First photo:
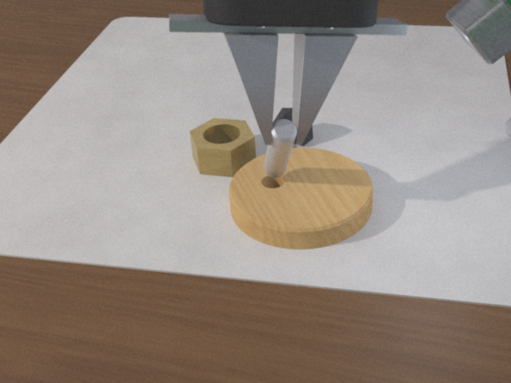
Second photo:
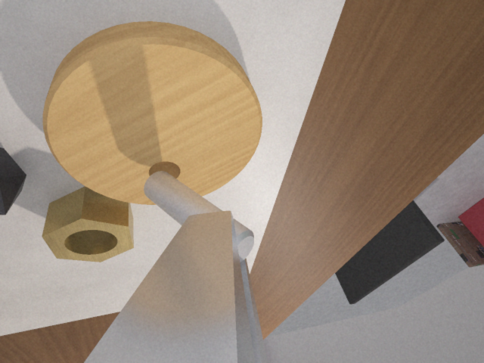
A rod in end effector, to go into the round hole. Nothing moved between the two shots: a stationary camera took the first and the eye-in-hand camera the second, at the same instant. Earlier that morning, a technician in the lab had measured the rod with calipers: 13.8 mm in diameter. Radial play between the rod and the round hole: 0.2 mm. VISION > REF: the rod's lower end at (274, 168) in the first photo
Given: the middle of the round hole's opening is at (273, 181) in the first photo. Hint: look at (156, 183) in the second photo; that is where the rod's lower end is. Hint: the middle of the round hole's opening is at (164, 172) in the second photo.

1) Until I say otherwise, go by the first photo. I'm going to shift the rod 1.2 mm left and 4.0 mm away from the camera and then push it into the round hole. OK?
No. That move goes the wrong way. Tilt the rod's rear end 6.7 deg left and 33.4 deg away from the camera, pivoting on its leading end. Shift the rod 1.2 mm left and 4.0 mm towards the camera. Then slide it straight in.
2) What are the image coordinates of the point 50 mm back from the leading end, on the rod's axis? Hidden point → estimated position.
(283, 132)
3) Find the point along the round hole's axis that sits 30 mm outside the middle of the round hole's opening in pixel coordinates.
(271, 139)
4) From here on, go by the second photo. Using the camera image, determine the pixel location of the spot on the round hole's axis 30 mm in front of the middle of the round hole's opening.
(170, 227)
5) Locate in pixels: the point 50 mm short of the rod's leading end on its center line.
(236, 244)
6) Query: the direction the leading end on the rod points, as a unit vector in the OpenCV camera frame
[-0.72, -0.41, 0.55]
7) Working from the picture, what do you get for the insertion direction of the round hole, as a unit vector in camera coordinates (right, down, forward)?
[-0.24, -0.74, 0.62]
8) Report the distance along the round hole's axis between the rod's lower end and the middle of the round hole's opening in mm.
6.8 mm
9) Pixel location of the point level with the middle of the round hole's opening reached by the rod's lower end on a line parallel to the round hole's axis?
(155, 172)
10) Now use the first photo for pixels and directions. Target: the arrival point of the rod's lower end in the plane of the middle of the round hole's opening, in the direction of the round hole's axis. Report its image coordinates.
(275, 177)
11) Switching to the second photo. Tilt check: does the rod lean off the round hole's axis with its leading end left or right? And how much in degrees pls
Left, 30.3 deg
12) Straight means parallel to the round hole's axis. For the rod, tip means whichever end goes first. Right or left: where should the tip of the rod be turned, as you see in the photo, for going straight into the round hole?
right
